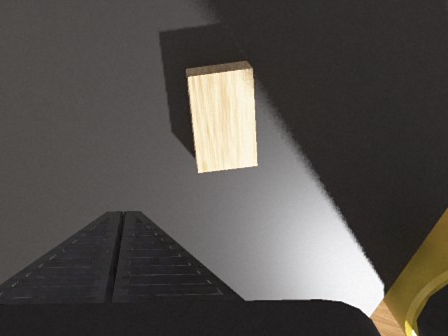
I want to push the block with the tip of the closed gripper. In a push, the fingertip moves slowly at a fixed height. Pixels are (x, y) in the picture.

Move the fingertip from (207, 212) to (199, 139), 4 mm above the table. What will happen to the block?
It slides, and turns clockwise by about 15° (seen from above).
